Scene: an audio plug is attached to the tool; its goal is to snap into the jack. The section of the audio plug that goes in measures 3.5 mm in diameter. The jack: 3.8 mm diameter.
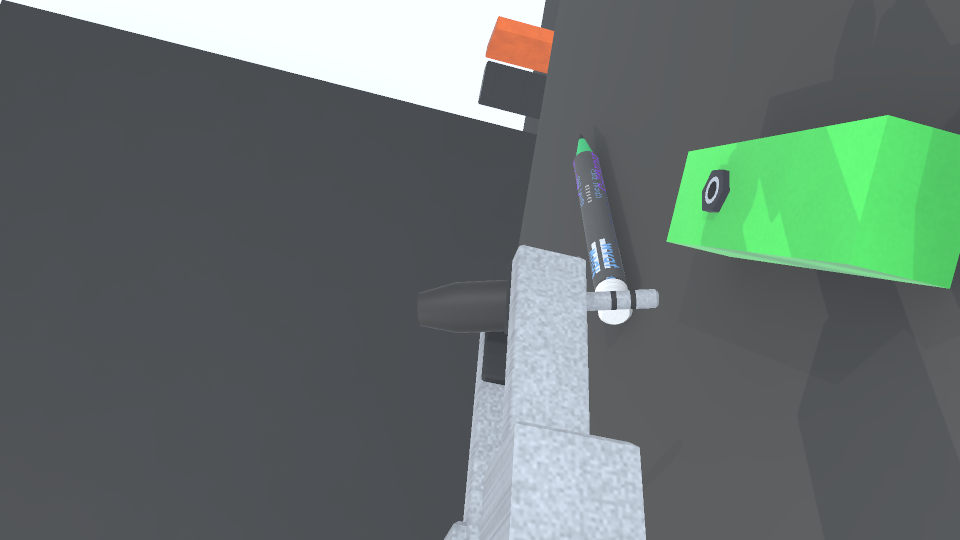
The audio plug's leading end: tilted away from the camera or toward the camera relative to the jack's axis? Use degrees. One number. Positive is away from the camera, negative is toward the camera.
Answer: -10

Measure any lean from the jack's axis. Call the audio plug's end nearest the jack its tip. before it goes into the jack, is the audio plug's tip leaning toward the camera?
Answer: yes

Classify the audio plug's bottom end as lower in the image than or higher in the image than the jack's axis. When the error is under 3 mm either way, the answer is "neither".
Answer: lower

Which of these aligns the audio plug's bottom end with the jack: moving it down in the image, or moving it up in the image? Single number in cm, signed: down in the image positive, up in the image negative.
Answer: -2.24

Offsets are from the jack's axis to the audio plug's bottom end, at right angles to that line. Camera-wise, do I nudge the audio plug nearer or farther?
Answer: farther

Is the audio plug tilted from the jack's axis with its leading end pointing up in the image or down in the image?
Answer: up
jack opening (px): (712, 190)
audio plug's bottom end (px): (658, 298)
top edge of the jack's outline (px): (714, 181)
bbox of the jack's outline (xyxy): [707, 181, 716, 199]
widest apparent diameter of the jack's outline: 19 px
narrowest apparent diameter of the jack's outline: 8 px
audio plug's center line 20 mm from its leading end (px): (549, 303)
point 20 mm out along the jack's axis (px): (618, 166)
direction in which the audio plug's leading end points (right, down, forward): [1.00, -0.05, -0.06]
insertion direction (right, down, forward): [0.97, 0.21, 0.14]
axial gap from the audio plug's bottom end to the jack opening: 1.05 cm
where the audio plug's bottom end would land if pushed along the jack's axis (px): (710, 310)
